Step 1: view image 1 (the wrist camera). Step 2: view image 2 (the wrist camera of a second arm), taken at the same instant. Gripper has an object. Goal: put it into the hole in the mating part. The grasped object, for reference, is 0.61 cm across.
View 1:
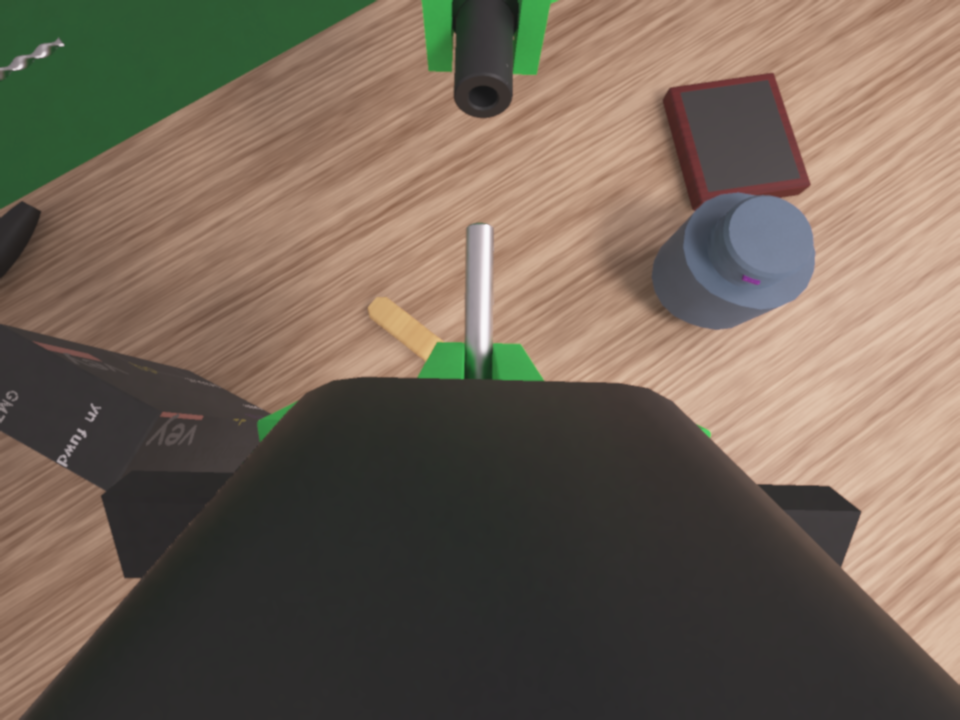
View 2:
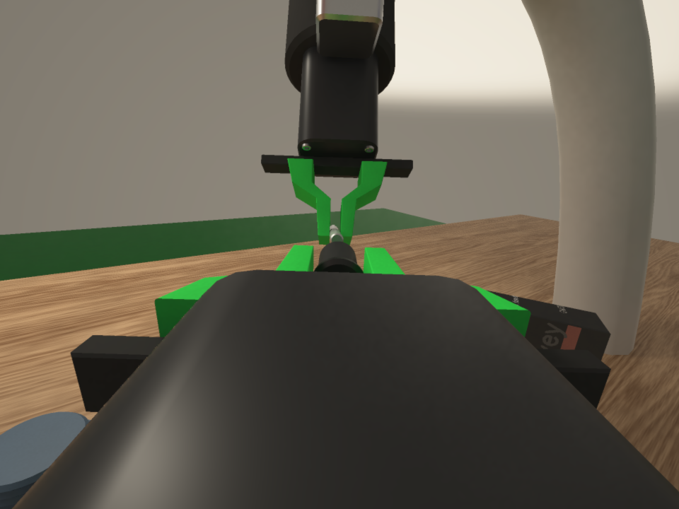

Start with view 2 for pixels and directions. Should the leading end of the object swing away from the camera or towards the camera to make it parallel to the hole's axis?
Away
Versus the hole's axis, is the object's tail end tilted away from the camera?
Yes
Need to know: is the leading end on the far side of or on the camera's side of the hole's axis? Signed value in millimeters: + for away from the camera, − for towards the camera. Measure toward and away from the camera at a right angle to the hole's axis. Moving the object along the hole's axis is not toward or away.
1.8
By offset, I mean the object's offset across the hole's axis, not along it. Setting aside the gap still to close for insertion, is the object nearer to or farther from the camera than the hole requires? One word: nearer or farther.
farther
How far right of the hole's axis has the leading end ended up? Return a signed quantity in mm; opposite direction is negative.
-0.1
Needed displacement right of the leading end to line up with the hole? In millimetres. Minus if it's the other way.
0.1
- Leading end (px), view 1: [479, 226]
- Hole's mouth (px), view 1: [483, 98]
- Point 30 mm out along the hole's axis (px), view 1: [480, 222]
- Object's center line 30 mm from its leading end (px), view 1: [478, 367]
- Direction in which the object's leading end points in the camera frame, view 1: [0.01, -1.00, 0.02]
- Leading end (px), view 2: [336, 240]
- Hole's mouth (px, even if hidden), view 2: [337, 258]
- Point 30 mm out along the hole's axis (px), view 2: [336, 236]
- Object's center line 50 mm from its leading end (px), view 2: [334, 231]
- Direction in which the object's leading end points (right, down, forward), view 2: [0.02, 0.13, -0.99]
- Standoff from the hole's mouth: 30.0 mm
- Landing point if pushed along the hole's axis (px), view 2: [337, 263]
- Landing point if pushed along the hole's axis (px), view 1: [482, 104]
